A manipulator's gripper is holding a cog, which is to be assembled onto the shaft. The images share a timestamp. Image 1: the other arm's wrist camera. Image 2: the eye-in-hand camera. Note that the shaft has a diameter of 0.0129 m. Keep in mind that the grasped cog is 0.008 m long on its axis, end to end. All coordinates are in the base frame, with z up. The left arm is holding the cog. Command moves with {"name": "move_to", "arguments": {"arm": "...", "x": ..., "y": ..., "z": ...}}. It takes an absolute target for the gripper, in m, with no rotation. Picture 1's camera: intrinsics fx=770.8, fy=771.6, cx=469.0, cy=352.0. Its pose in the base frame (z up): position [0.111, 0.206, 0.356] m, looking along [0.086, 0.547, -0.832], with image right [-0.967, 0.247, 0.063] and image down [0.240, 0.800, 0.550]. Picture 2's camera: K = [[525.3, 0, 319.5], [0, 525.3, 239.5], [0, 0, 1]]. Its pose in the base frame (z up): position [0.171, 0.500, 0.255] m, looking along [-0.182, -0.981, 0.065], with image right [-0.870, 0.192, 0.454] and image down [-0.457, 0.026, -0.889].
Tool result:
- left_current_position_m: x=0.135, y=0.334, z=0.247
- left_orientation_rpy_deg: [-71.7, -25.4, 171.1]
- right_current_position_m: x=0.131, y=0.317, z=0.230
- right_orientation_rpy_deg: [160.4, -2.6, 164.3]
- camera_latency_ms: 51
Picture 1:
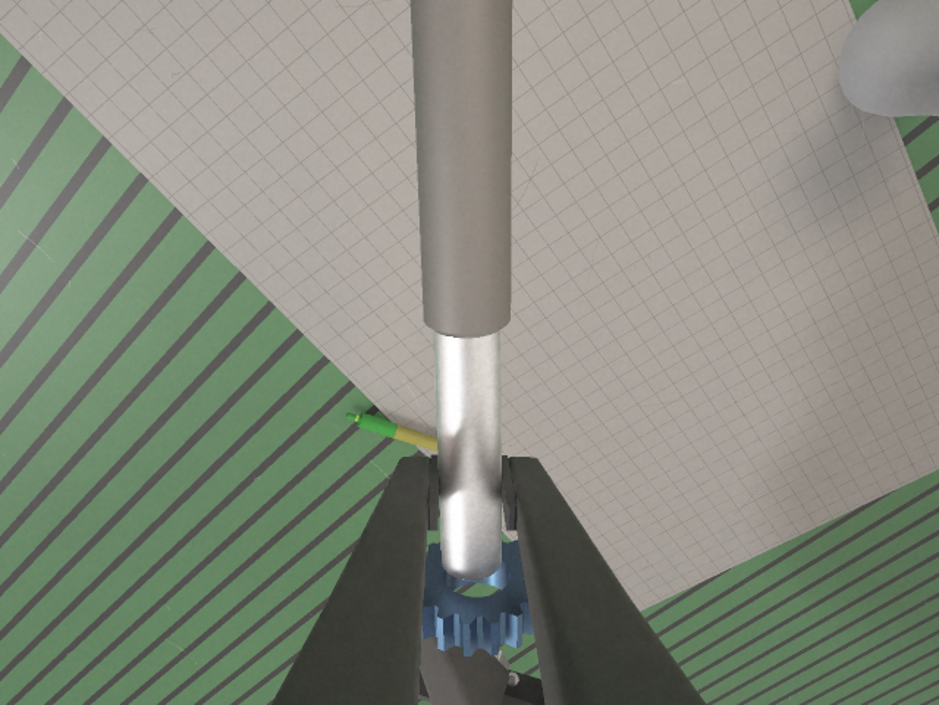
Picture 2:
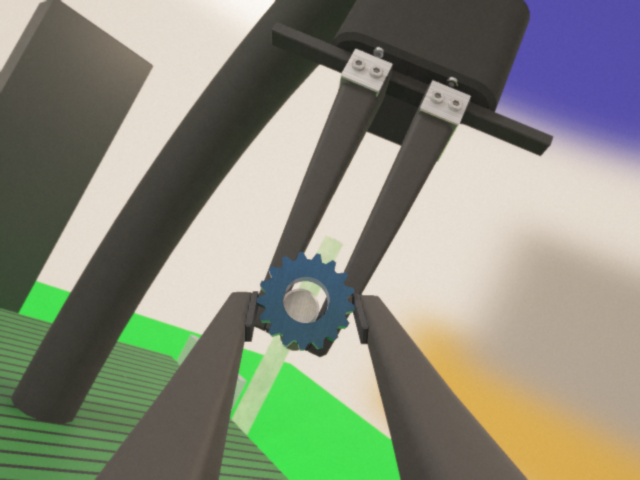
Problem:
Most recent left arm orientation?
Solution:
[-71.7, -25.4, 171.1]
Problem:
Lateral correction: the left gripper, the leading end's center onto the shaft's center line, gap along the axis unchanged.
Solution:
{"name": "move_to", "arguments": {"arm": "left", "x": 0.136, "y": 0.334, "z": 0.245}}
